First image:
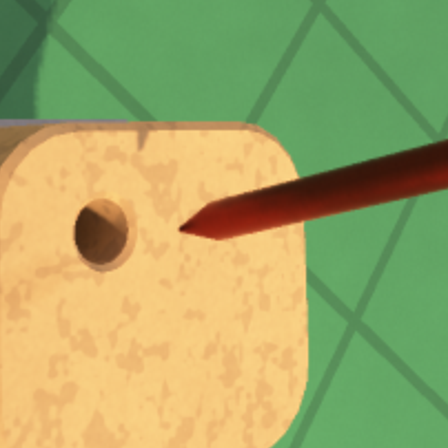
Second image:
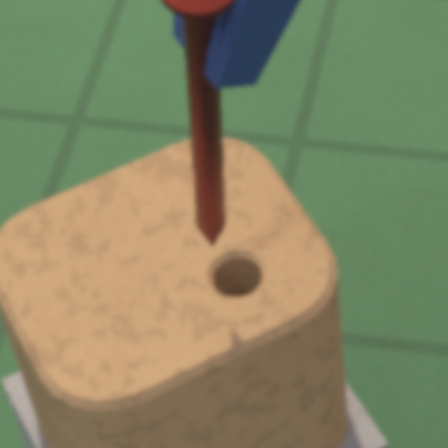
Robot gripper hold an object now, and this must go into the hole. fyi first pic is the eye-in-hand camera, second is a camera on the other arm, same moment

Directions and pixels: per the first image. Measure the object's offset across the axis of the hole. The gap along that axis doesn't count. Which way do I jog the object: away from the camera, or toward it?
toward
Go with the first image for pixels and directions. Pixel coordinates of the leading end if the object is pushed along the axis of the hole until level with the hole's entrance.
(128, 227)
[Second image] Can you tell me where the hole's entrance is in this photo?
(236, 274)
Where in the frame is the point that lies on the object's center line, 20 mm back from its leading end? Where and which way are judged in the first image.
(328, 193)
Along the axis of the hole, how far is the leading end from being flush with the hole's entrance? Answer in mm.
8.4 mm
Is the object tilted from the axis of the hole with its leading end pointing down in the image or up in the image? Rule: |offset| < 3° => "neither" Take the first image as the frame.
Down
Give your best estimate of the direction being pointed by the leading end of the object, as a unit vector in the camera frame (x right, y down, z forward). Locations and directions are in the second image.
[-0.07, 0.52, 0.85]
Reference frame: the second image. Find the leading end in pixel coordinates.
(212, 244)
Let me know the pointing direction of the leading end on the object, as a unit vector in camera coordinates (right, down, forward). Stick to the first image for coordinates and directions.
[-0.64, 0.25, 0.73]
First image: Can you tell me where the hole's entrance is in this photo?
(105, 231)
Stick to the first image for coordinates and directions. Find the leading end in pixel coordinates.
(180, 229)
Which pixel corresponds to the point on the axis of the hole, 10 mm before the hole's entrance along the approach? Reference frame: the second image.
(229, 225)
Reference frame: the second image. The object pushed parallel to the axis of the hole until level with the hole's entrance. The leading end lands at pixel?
(218, 284)
